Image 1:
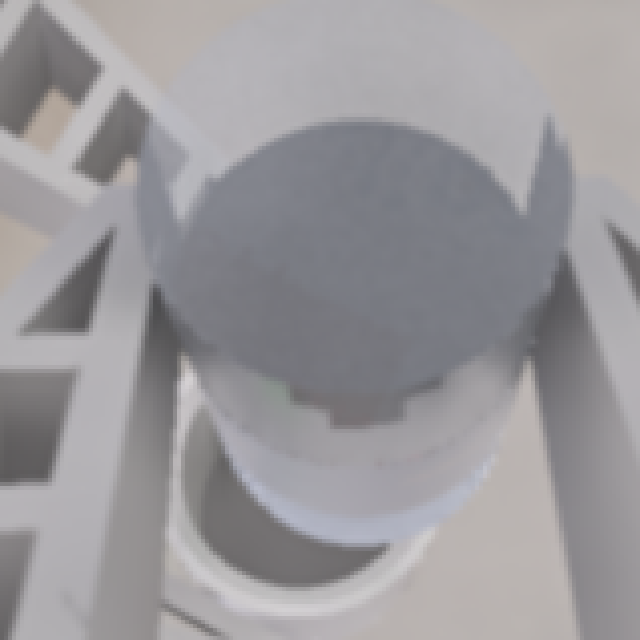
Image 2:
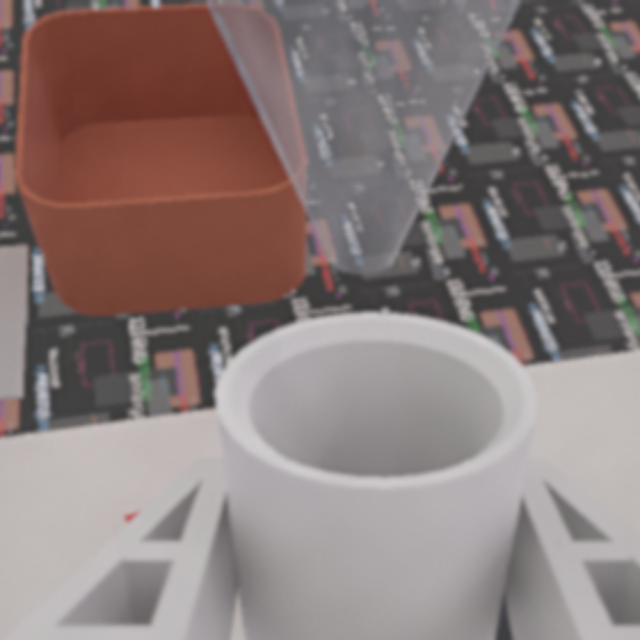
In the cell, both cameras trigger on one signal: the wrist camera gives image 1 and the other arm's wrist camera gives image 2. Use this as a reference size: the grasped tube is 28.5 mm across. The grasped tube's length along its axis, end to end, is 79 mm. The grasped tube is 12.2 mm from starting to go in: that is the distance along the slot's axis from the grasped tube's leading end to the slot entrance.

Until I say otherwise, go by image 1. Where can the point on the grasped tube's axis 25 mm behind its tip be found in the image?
[361, 403]

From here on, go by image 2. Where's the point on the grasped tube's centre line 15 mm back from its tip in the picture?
[362, 118]

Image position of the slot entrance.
[376, 388]

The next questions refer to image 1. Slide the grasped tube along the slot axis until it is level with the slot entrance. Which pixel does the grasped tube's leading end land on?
[361, 481]

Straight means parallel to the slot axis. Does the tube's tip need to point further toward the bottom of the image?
No

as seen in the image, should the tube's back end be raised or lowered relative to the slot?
it should be lowered.

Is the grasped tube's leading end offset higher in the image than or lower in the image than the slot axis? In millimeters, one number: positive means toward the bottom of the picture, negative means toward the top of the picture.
2.1

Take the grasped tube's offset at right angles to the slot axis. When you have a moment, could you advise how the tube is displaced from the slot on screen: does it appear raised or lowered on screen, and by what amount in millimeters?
Lowered, 2.1 mm

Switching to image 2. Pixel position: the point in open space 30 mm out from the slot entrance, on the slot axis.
[385, 107]

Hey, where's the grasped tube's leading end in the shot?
[361, 258]

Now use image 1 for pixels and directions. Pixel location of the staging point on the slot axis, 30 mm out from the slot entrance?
[294, 408]

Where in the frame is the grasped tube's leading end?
[364, 461]

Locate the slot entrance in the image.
[298, 465]

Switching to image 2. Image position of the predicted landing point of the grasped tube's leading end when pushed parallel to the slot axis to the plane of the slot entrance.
[359, 354]

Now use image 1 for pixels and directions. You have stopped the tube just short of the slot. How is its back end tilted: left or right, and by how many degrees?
Left, 2.1°

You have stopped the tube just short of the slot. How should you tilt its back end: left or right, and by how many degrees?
Right, 2.1°

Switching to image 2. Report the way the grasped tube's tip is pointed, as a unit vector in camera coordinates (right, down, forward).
[0.01, 0.71, 0.70]

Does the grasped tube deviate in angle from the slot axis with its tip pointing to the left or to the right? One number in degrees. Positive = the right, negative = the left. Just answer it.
0.5

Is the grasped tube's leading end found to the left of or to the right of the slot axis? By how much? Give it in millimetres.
Left, 2.1 mm

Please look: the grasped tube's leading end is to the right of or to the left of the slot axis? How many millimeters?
Left, 2.1 mm
